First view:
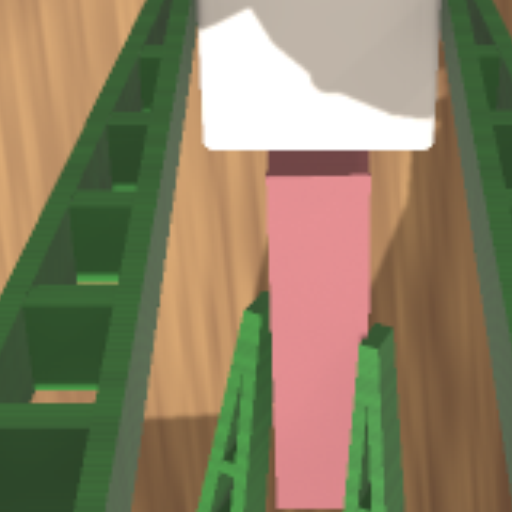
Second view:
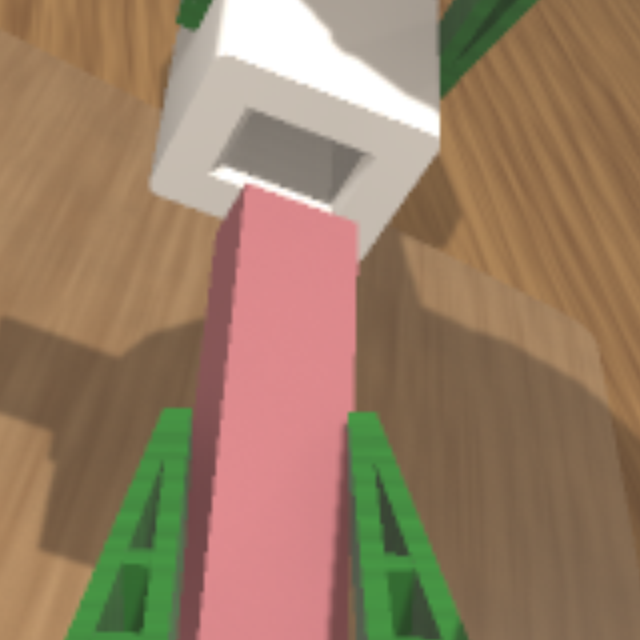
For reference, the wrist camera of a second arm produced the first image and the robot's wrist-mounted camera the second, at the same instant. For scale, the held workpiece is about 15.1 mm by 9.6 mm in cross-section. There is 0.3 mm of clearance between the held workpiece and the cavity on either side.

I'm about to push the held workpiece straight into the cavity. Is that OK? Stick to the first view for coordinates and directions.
Yes. It's lined up and straight, so slide it straight in.

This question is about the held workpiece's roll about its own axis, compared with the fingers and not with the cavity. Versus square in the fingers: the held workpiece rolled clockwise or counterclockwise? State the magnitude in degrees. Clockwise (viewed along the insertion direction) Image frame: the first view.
Clockwise, 23 degrees

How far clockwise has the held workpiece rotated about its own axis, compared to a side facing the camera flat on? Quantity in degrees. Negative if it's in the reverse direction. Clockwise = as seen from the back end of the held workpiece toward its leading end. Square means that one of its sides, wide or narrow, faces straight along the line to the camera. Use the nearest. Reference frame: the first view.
0
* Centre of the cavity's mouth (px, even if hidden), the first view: (318, 89)
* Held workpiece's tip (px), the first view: (318, 153)
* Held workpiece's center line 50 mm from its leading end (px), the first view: (320, 391)
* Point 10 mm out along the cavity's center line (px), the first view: (318, 144)
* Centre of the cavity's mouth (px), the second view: (291, 165)
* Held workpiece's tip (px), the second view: (286, 227)
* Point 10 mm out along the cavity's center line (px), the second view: (287, 218)
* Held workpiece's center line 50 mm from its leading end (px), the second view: (260, 572)
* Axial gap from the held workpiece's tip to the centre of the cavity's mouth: 11.6 mm
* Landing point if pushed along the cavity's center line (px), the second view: (291, 165)
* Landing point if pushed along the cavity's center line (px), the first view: (318, 89)
